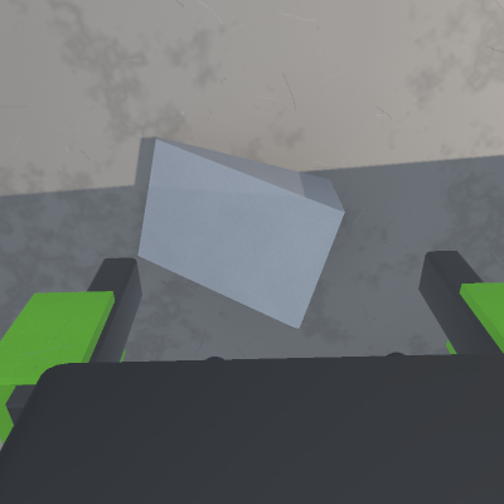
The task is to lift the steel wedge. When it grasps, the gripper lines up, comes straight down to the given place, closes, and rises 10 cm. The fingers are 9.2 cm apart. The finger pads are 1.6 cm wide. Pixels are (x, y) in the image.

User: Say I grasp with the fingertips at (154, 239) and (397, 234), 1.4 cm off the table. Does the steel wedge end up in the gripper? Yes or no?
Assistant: No
